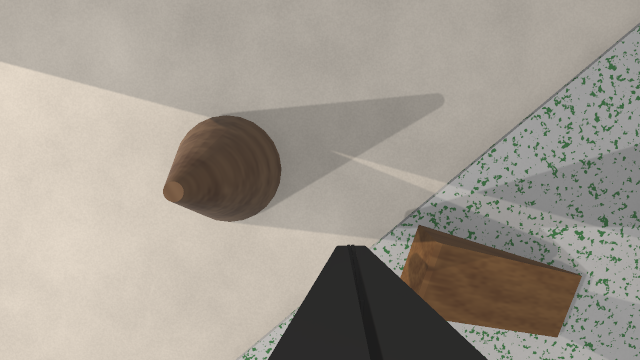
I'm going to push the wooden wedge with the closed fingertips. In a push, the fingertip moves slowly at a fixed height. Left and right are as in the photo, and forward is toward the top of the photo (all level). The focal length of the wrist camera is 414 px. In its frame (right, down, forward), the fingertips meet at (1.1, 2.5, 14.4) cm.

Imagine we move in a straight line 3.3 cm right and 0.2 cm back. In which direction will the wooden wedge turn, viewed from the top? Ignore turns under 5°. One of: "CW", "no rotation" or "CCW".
CW

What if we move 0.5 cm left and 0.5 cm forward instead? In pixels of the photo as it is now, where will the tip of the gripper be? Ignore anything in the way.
(335, 238)
